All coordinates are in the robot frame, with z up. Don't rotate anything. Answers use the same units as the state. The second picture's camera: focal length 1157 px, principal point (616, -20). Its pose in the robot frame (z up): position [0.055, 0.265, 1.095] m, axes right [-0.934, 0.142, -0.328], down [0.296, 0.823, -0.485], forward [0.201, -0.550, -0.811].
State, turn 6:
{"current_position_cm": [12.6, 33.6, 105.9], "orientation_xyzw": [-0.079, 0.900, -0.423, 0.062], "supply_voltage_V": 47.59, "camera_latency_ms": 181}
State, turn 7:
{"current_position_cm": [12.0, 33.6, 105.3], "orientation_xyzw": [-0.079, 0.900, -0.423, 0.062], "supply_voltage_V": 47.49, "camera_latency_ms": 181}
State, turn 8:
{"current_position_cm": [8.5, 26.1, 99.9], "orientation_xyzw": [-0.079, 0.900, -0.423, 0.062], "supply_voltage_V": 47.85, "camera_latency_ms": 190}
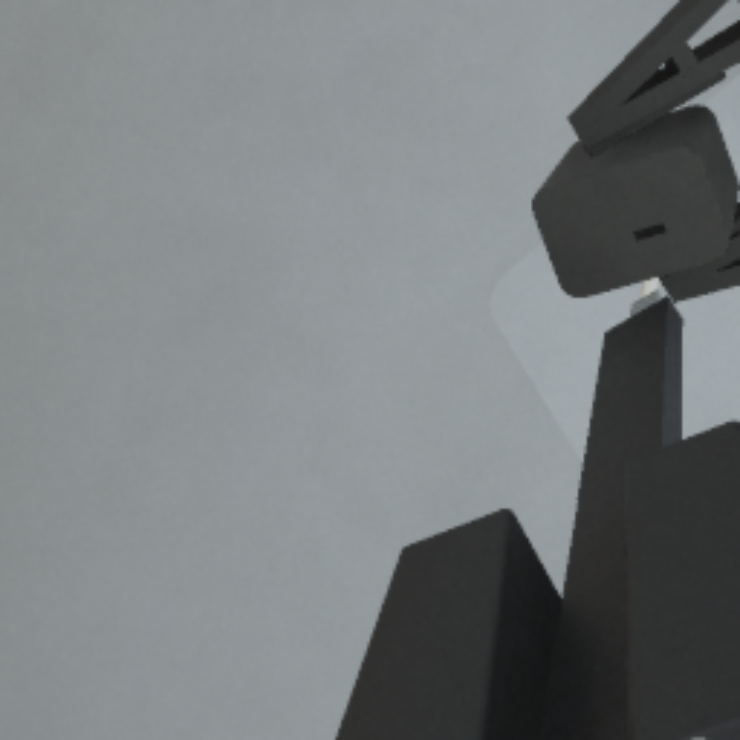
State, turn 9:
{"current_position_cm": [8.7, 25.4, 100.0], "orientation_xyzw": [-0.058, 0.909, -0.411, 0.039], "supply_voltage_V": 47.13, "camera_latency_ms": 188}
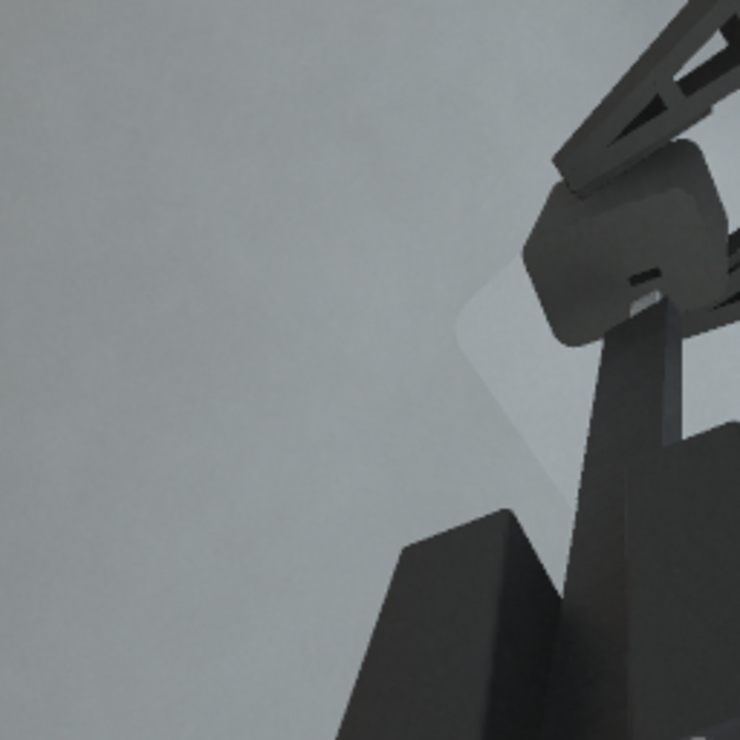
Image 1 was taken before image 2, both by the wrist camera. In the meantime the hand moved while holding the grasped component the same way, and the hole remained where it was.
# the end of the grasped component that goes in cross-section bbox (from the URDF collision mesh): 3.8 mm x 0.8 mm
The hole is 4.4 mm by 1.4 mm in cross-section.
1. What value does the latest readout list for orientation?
[-0.058, 0.909, -0.411, 0.039]
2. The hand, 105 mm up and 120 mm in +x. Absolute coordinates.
[20.7, 25.4, 110.5]
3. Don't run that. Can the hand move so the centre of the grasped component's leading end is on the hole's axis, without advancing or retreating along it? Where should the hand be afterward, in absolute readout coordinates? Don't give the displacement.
[8.7, 25.3, 100.1]
